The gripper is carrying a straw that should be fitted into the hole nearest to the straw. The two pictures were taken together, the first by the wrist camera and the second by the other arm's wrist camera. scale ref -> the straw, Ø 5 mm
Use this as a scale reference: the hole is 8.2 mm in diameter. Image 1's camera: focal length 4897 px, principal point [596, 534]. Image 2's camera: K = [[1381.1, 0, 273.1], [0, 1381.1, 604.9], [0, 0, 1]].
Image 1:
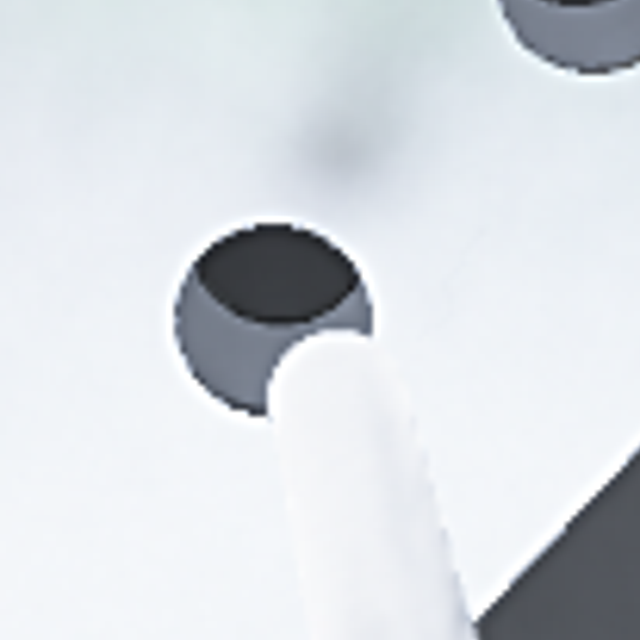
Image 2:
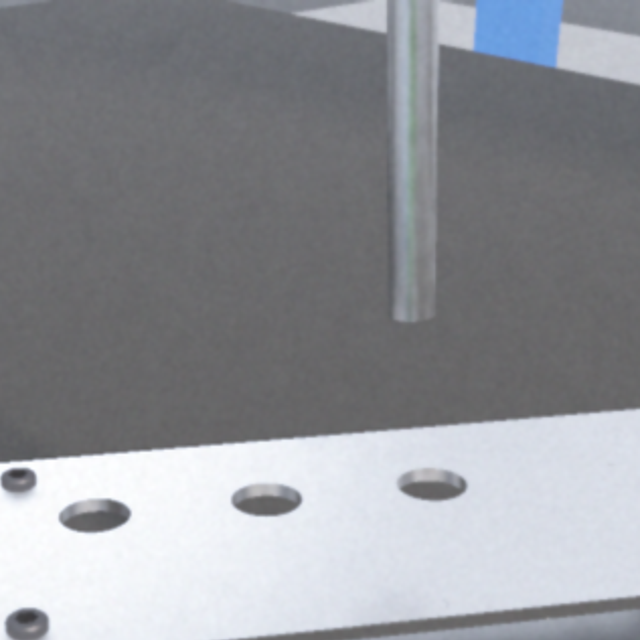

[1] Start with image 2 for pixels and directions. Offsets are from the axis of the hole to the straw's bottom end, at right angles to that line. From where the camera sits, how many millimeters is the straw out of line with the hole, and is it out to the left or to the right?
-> 3.3 mm, to the left
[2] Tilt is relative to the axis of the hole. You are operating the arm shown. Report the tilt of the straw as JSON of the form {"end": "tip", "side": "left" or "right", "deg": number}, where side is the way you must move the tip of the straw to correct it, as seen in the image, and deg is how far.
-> {"end": "tip", "side": "left", "deg": 3}
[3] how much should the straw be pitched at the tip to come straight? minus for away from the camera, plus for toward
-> -3°
